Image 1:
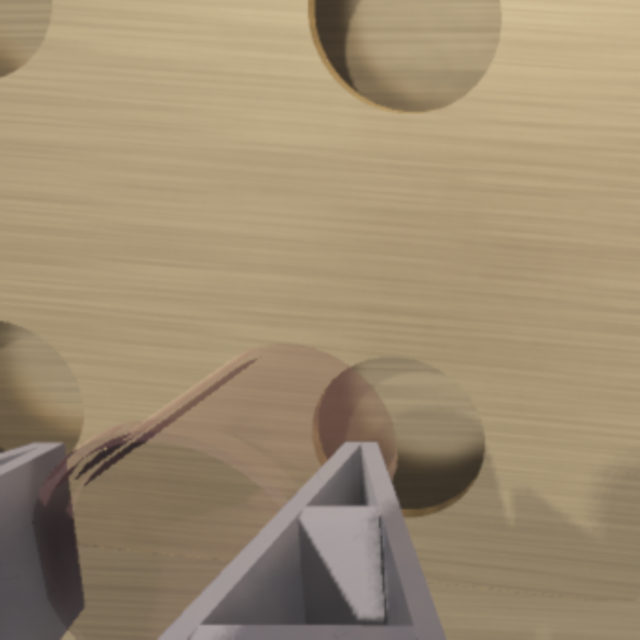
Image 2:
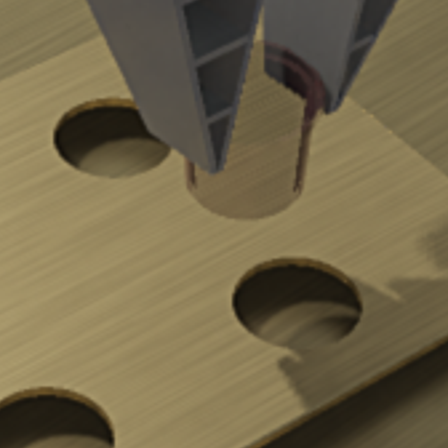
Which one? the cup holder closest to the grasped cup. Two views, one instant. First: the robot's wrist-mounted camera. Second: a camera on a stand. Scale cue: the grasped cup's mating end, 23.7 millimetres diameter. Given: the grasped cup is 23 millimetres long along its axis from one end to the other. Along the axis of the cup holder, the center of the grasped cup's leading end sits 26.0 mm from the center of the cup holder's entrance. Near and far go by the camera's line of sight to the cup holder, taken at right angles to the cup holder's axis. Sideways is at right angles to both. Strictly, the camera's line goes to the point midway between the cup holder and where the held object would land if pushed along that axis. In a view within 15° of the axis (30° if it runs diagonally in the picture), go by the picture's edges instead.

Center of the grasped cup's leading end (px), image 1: (299, 437)
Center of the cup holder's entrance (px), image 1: (398, 439)
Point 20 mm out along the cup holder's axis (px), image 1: (350, 518)
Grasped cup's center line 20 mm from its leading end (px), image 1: (196, 552)
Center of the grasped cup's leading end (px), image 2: (244, 175)
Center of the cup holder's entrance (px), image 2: (297, 302)
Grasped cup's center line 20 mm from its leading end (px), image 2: (248, 102)
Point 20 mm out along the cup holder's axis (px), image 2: (303, 229)
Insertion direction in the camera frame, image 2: [-0.01, 0.71, 0.70]
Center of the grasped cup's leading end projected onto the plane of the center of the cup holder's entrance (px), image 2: (238, 270)
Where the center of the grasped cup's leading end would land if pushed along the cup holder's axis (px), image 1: (373, 348)

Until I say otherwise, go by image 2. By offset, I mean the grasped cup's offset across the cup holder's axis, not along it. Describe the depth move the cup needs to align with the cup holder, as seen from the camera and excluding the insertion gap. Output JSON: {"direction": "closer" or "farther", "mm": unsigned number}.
{"direction": "closer", "mm": 8}

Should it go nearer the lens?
Yes

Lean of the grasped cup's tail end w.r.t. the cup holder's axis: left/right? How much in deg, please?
Left, 1°

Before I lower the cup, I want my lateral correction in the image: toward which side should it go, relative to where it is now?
The right.

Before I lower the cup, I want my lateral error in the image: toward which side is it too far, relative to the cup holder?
The left.

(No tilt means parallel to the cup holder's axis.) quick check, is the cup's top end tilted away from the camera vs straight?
no

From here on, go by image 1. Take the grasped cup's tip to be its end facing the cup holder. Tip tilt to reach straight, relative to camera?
4° away from the camera.

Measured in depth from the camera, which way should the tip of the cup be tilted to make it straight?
Away from the camera

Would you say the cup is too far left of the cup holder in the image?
Yes

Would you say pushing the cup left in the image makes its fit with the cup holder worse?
Yes

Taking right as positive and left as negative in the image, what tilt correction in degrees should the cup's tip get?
-2°

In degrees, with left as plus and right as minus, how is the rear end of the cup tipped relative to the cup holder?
+2°
